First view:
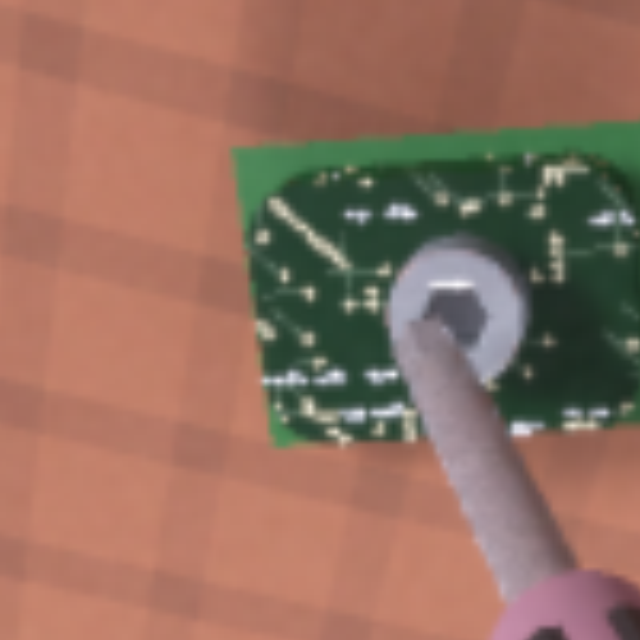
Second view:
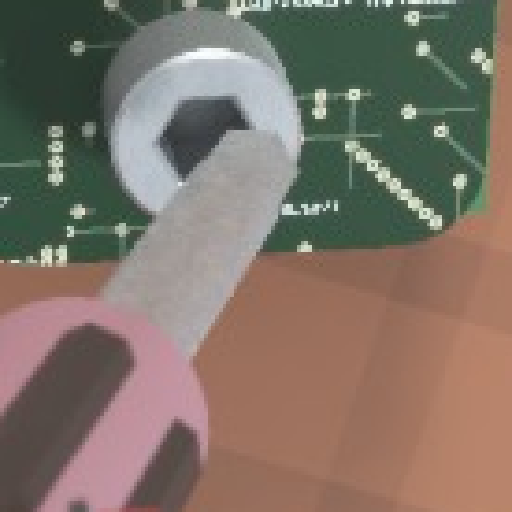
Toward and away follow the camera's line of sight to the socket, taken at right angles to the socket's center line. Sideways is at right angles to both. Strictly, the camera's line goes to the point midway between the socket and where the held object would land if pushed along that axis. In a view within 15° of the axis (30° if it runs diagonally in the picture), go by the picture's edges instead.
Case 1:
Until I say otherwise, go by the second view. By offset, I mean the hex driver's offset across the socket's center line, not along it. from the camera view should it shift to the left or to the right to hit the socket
to the left

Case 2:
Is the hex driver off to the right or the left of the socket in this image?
The right

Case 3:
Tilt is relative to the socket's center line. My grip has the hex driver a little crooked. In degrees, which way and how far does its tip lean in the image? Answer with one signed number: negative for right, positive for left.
-11.4°

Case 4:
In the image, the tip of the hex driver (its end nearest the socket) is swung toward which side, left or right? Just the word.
right

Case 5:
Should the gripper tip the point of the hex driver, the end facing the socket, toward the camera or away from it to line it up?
Toward the camera

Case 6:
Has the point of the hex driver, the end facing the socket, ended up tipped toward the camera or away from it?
Away from it

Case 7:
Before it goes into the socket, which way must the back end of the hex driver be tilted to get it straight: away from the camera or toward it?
The back end must be tilted 14.7° away from the camera.
